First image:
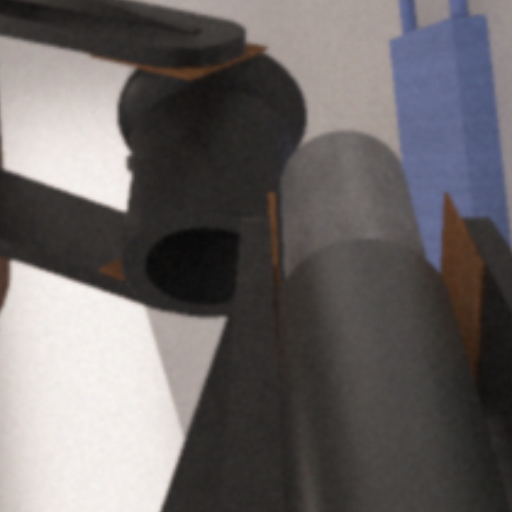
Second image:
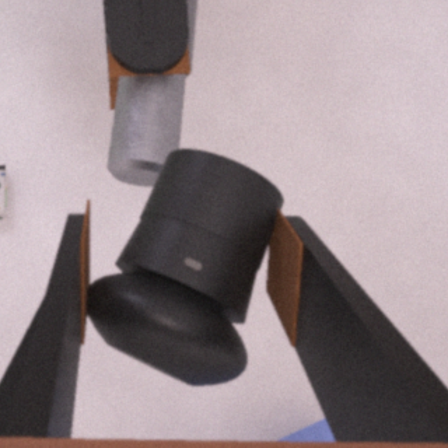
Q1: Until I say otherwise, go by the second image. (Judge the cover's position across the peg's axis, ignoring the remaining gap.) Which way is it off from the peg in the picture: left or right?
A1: Right

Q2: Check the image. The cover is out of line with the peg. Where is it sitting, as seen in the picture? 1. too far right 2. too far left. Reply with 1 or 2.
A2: 1

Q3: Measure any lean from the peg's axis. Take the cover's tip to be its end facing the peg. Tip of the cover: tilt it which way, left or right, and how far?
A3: 18° to the left

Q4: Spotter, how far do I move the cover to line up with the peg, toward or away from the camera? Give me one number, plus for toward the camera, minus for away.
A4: -21.7 mm

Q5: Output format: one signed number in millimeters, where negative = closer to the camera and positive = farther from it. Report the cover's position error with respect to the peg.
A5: -21.7

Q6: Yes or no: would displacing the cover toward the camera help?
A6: No
